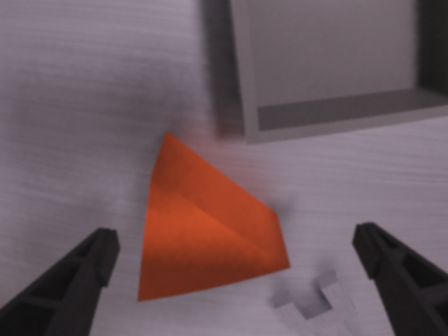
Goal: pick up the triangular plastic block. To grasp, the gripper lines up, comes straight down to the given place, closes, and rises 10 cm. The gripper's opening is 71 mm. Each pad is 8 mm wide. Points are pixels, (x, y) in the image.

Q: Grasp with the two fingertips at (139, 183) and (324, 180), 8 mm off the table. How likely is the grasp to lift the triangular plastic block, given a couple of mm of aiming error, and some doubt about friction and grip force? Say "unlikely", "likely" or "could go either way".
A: could go either way
